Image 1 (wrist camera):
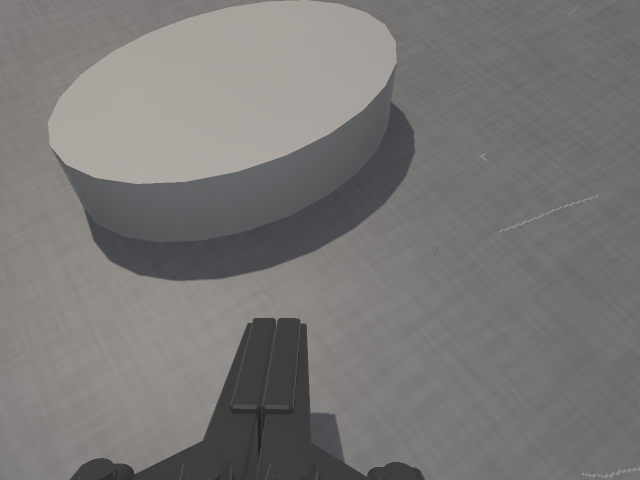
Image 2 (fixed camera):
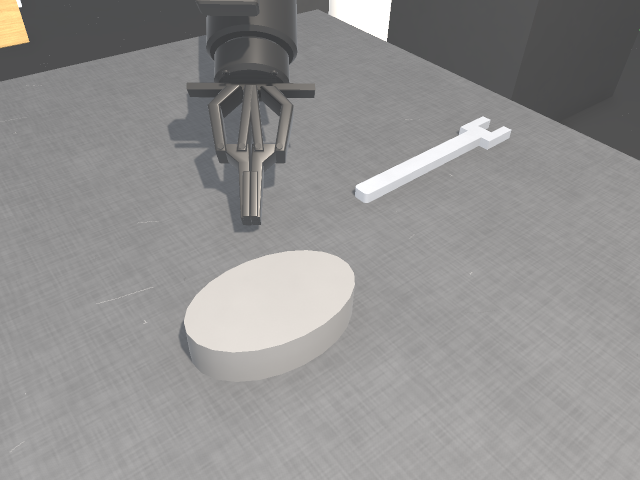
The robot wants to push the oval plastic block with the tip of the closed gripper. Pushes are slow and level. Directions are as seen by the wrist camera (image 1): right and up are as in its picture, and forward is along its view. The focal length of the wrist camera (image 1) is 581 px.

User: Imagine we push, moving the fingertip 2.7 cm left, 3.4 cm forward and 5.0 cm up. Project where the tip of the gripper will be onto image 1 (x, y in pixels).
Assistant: [192, 166]

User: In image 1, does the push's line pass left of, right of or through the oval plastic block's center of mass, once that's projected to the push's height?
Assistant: Left of it

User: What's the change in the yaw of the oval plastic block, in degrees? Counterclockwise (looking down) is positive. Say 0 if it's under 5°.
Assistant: -16

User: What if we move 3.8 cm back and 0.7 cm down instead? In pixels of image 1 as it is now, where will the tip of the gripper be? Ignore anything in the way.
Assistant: [260, 461]

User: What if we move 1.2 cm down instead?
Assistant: [277, 418]
